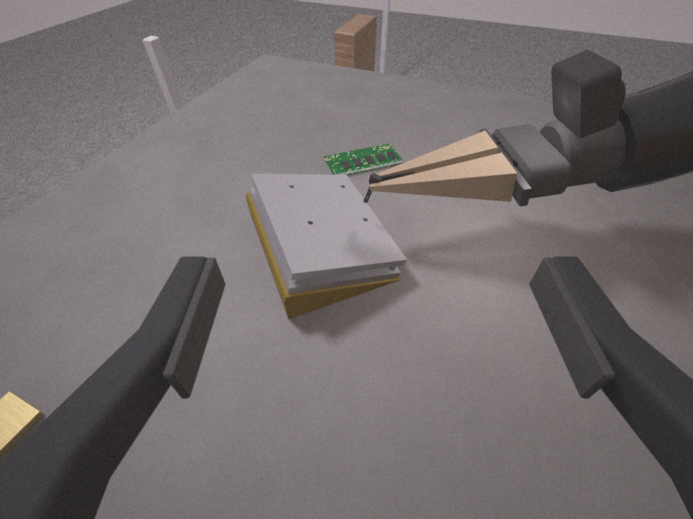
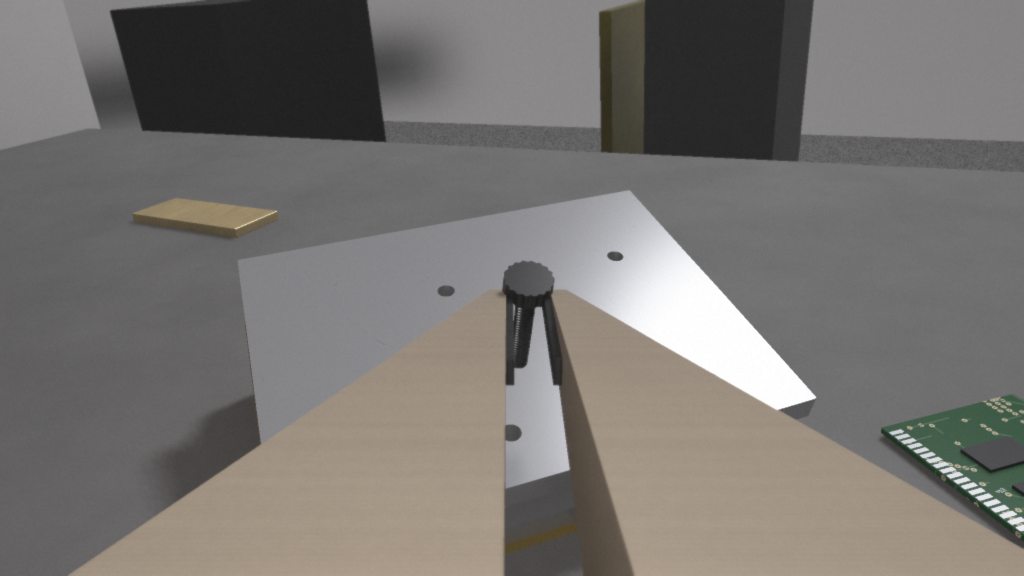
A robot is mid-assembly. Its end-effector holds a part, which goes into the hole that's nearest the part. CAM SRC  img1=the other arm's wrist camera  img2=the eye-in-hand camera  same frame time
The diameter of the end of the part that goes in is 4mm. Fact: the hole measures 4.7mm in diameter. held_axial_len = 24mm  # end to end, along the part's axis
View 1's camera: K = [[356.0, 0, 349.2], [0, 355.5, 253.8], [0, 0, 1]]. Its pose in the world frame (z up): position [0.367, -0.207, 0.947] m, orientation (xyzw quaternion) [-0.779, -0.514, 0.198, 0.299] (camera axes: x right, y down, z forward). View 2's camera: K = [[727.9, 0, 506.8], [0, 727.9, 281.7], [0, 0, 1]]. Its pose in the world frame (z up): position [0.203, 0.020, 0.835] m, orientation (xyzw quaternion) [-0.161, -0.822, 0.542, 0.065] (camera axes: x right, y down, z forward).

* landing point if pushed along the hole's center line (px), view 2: [515, 414]
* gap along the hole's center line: 16.7 mm
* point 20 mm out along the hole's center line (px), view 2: [514, 369]
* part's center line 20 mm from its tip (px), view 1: [374, 181]
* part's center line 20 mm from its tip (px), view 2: [526, 294]
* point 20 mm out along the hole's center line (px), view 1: [372, 200]
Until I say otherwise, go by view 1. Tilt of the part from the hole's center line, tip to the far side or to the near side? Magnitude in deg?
near side, 3.6°
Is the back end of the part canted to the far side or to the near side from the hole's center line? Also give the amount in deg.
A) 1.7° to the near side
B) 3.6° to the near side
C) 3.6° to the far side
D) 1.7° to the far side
C
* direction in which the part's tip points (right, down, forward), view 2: [-0.07, 0.72, 0.69]
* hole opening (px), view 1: [365, 219]
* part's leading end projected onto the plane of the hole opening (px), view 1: [359, 217]
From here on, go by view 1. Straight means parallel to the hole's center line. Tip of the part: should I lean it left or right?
Right.
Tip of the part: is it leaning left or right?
Left.
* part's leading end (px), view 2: [518, 361]
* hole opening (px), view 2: [511, 432]
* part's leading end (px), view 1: [365, 201]
